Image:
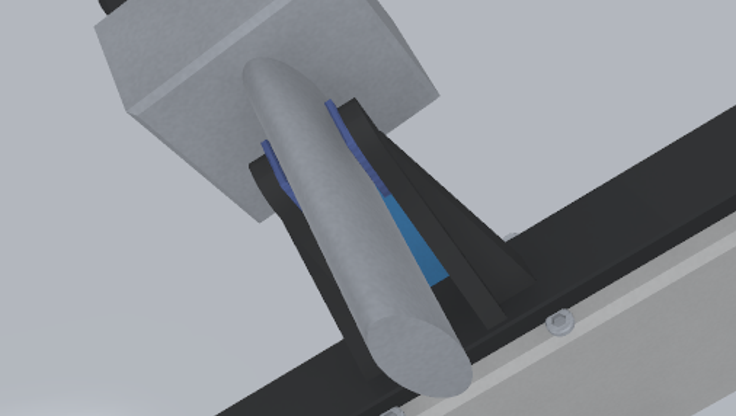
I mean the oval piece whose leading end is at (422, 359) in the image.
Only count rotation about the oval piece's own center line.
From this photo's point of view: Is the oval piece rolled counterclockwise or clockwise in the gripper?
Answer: counterclockwise
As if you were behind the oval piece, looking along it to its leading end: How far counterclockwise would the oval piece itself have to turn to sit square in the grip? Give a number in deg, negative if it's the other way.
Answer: 5
